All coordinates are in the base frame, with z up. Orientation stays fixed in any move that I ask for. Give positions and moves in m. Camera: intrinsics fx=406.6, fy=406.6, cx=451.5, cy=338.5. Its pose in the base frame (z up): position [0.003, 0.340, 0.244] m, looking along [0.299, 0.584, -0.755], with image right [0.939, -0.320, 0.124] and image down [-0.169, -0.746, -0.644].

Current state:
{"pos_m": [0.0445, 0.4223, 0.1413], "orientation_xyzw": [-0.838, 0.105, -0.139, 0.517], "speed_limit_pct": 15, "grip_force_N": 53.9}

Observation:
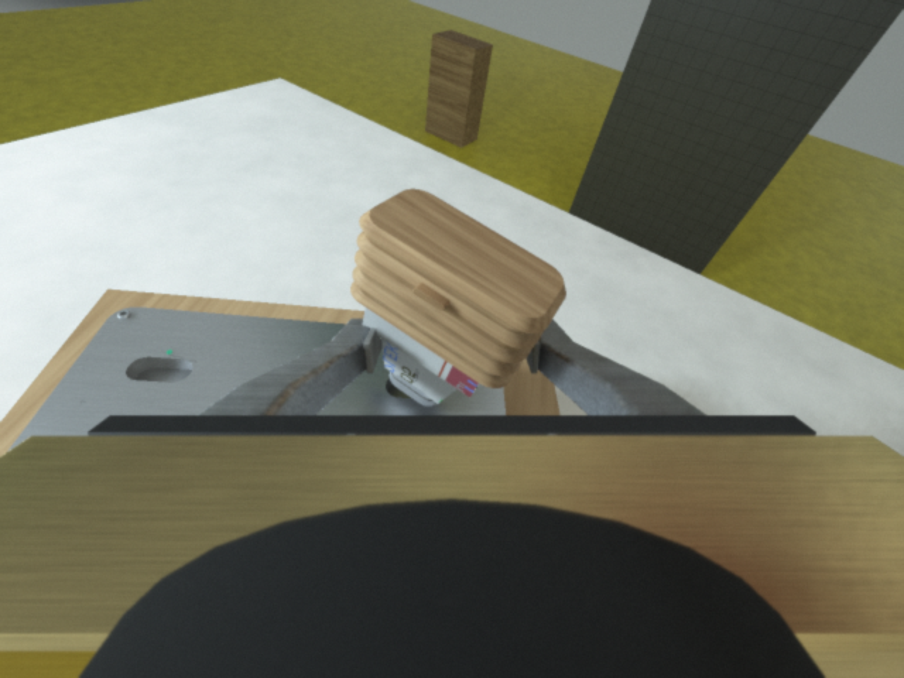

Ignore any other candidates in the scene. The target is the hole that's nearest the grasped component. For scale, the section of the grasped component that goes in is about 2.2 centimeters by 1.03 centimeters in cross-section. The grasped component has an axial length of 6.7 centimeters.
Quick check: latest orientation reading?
[-0.838, 0.105, -0.139, 0.517]

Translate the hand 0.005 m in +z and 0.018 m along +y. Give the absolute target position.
[0.0445, 0.4403, 0.1463]
